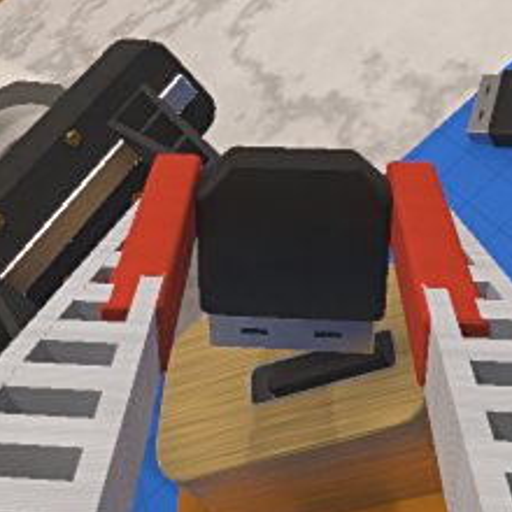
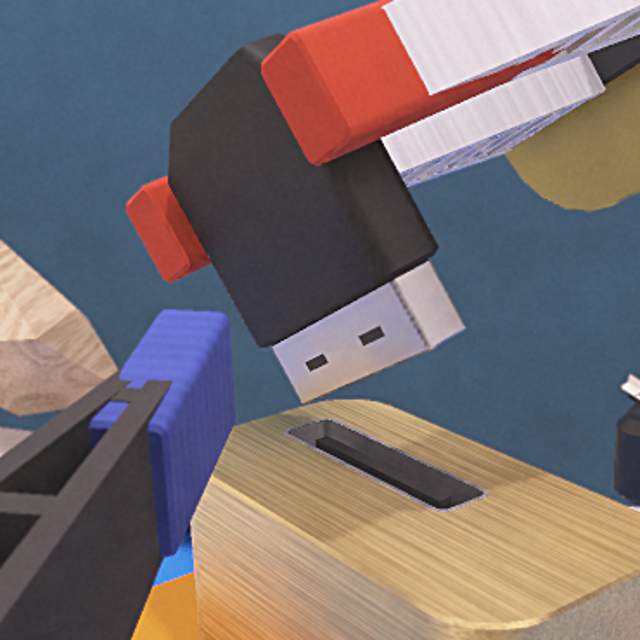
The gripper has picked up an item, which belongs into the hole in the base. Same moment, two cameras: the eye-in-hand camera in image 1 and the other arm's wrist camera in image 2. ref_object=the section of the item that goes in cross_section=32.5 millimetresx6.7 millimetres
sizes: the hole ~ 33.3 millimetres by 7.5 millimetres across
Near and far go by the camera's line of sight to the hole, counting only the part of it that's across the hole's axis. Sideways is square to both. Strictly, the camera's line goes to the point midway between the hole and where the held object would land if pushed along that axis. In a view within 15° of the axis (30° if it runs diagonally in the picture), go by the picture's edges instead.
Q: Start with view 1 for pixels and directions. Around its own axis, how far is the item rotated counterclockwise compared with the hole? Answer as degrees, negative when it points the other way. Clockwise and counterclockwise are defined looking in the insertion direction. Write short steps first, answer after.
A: Across its leading end, its midline runs from (211, 332) to (372, 340)
Matched to the hole, that would run from (211, 331) to (372, 341)
So it's rolled about 1° counterclockwise
Answer: 1
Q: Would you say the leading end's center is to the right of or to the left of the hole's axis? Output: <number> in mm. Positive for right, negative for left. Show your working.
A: Leading end at (291, 336), hole at (320, 367)
Gap along the axis ≈ 12.8 mm
Pushed straight in, it lands at (319, 368)
Its miss has a component of 1.0 px left
Scale that way ≈ 5.07 px/mm
Offset = 1.0 / 5.07 = 0.2 mm
Answer: -0.2
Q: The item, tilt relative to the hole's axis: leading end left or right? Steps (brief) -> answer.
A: Leading end at (291, 336)
30 mm back along its center line: (292, 211)
If it were straight, that would be at (214, 250)
The difference has a component of 84.4 px right
At about 5.61 px/mm, that's 84.4 / 5.61 = 15.0 mm
Its back end leans asin(15.0 / 30) = 30° that way, so its leading end points left
Answer: Left
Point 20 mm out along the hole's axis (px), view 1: (275, 316)
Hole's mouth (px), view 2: (379, 460)
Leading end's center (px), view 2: (378, 369)
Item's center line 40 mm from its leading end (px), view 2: (228, 93)
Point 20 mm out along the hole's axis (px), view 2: (375, 315)
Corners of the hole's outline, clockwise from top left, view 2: (284, 431), (327, 418), (487, 493), (442, 511)
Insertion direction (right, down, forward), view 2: [0.03, 0.95, 0.31]
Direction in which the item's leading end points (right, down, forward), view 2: [0.48, 0.88, 0.04]
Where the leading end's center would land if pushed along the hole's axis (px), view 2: (380, 461)
